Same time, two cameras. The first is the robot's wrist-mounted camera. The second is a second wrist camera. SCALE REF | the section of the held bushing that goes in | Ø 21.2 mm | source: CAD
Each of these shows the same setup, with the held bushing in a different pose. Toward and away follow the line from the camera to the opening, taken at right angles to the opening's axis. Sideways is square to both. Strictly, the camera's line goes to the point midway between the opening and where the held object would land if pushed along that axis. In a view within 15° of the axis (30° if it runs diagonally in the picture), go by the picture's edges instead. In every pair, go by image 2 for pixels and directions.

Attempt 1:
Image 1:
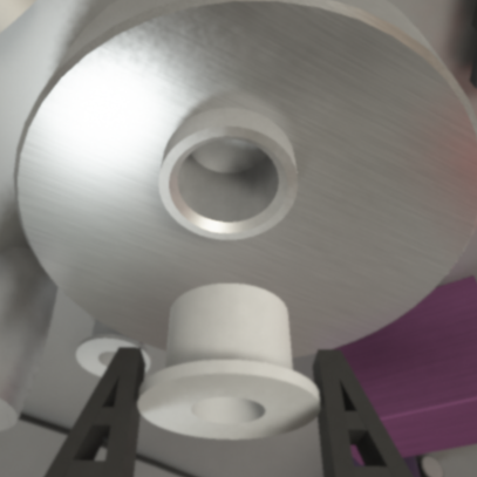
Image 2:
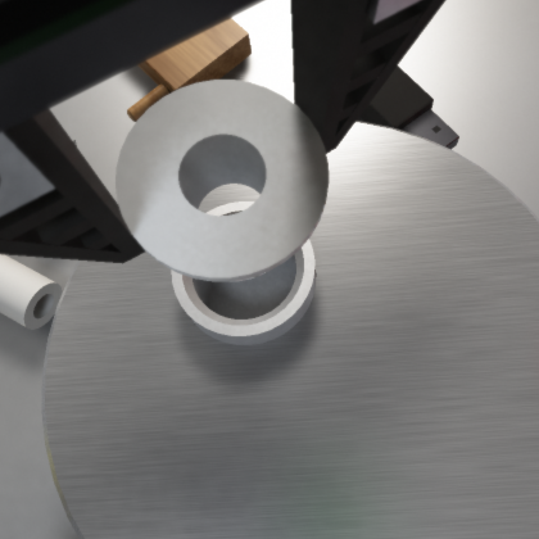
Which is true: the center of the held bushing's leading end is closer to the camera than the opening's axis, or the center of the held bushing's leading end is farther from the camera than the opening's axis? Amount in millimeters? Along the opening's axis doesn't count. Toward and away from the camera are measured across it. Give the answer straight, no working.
Closer, 4.8 mm
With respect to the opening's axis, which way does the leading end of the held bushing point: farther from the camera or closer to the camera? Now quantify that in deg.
Farther, 7°
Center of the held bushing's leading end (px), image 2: (233, 217)
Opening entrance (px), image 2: (242, 266)

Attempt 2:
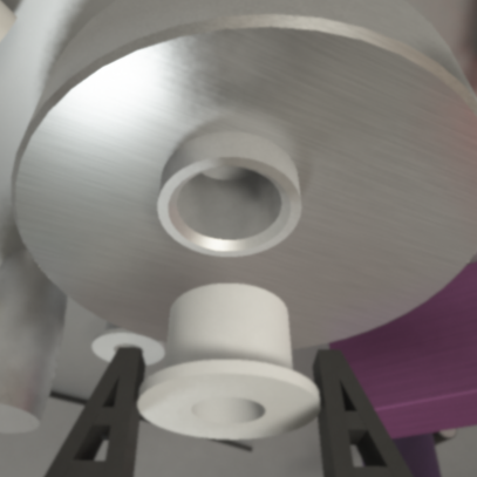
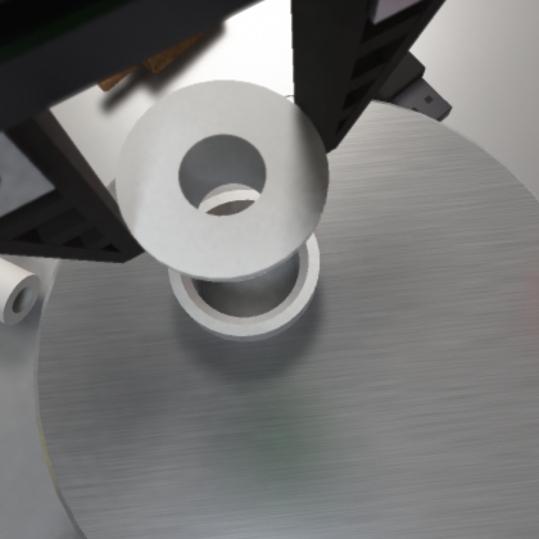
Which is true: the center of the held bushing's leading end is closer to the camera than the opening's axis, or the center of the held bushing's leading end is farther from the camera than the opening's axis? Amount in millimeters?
0.0 mm
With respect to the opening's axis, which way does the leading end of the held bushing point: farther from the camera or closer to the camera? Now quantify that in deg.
0°
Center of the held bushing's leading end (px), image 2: (233, 217)
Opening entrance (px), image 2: (243, 260)

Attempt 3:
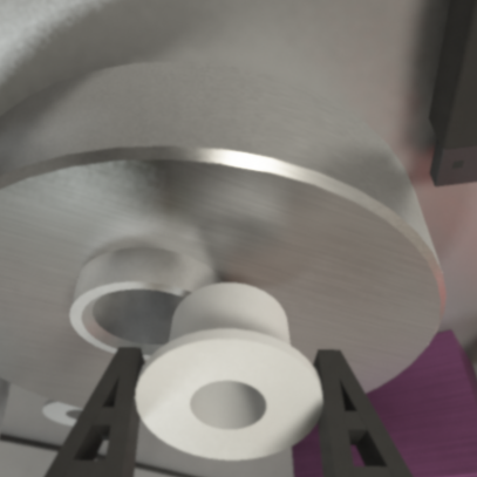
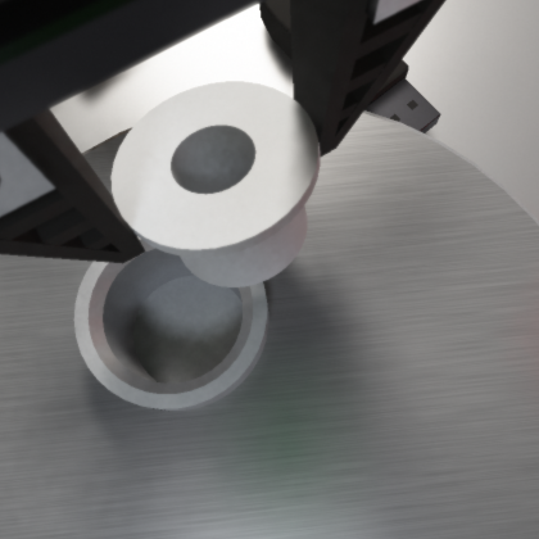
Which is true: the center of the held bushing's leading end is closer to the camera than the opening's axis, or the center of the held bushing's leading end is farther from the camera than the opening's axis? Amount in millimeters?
Farther, 6.1 mm
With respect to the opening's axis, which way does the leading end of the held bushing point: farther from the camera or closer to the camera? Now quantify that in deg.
Closer, 17°
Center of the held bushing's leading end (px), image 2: (241, 228)
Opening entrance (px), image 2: (170, 310)

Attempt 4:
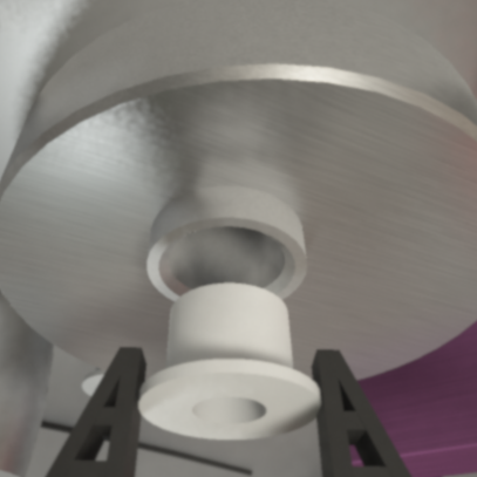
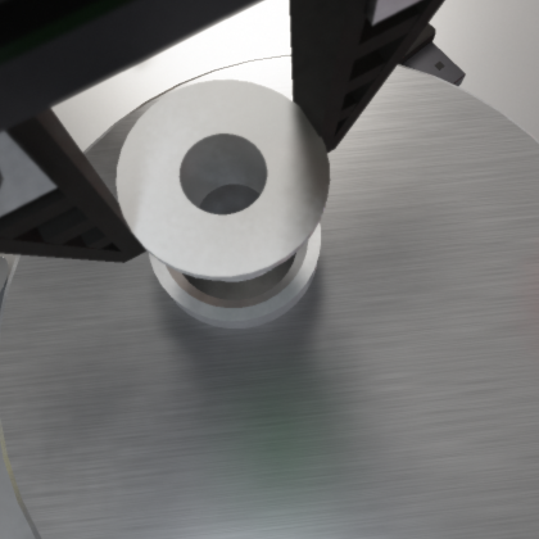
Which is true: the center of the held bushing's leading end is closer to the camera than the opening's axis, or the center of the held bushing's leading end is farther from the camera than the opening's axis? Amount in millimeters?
Closer, 0.4 mm
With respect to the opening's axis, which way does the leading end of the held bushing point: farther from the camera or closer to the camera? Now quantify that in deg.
0°
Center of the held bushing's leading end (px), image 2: (233, 217)
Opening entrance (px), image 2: (234, 235)

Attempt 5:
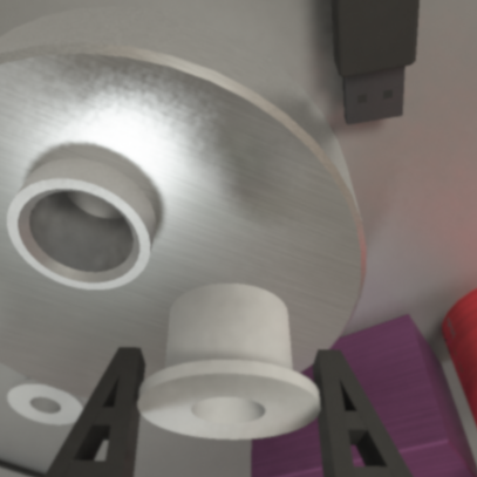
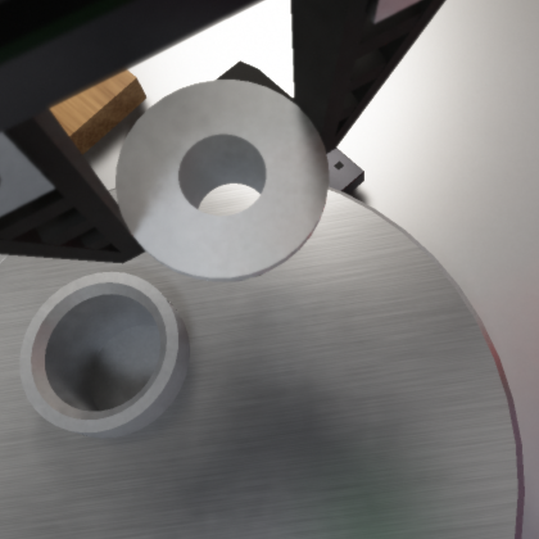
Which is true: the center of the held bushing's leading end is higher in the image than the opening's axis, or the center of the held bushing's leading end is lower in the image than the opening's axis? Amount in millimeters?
Higher, 15.5 mm
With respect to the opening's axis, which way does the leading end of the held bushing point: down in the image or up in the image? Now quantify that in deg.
Up, 8°
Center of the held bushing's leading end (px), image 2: (233, 217)
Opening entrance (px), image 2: (98, 348)
